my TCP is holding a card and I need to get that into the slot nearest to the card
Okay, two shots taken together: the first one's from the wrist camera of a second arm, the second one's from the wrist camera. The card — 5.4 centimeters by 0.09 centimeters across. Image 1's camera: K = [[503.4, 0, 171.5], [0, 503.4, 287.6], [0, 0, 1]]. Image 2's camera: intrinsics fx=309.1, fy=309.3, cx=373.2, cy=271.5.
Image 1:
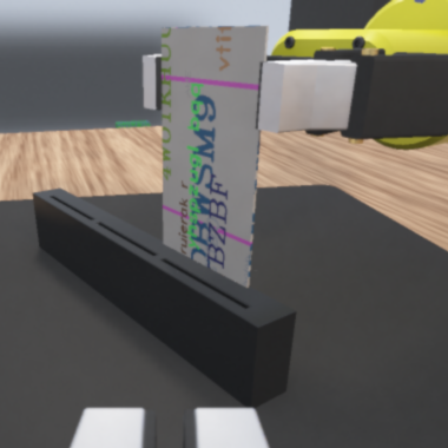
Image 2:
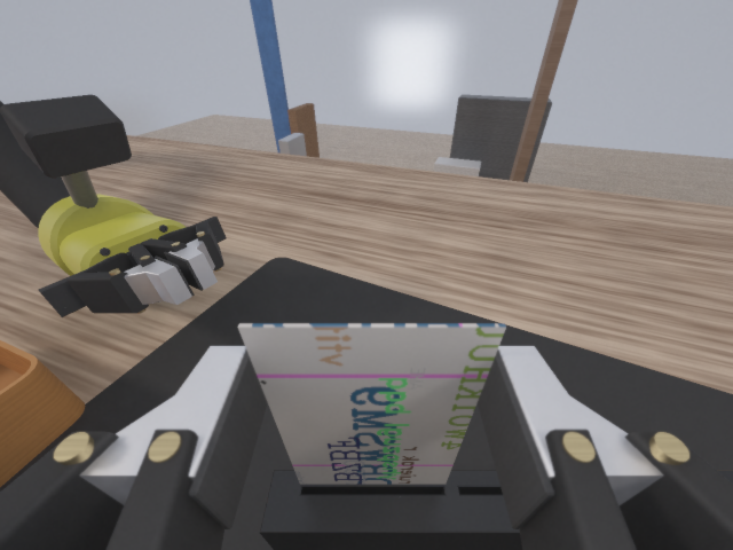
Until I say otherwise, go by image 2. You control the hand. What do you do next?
It's lined up and straight, so push it straight in.
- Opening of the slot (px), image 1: (201, 280)
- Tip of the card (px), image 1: (202, 263)
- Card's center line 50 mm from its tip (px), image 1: (205, 138)
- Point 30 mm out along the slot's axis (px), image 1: (203, 211)
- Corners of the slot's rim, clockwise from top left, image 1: (160, 259), (165, 258), (250, 306), (245, 308)
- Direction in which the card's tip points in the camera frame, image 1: [0.00, 0.89, 0.45]
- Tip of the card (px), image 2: (372, 483)
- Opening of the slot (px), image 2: (372, 490)
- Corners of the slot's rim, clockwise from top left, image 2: (301, 486), (443, 486), (445, 494), (300, 494)
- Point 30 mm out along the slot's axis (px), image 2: (372, 457)
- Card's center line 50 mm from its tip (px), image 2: (372, 415)
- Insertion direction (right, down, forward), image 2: [0.00, 0.79, 0.61]
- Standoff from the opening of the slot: 8 mm
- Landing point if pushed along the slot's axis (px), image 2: (372, 490)
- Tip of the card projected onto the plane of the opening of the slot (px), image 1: (201, 280)
